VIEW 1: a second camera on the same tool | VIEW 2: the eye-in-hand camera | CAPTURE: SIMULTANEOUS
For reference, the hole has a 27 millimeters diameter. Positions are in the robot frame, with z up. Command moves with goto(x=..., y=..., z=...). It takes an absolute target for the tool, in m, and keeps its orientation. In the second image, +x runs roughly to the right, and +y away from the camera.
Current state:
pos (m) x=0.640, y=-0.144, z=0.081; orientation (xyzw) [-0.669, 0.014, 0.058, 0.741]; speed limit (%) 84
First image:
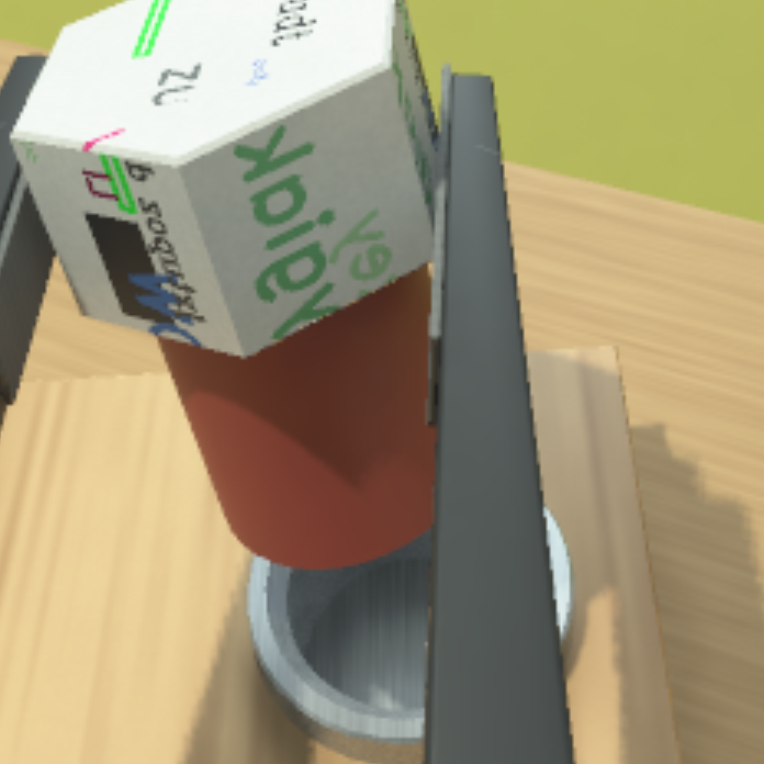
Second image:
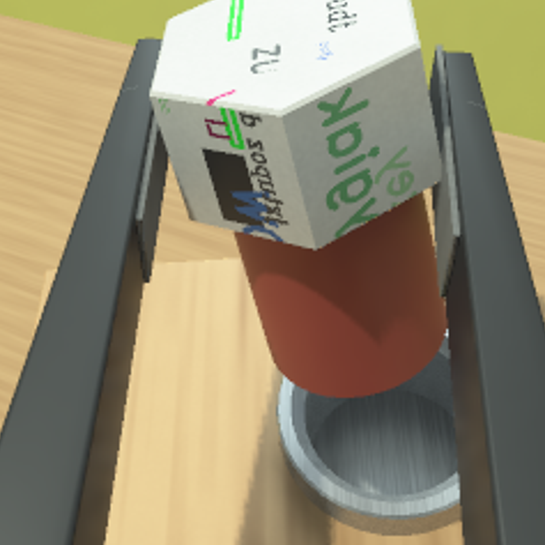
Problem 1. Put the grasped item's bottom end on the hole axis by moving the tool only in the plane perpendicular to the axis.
goto(x=0.645, y=-0.144, z=0.081)
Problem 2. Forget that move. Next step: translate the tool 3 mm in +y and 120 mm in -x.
goto(x=0.520, y=-0.141, z=0.081)
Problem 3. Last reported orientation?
[-0.669, 0.014, 0.058, 0.741]
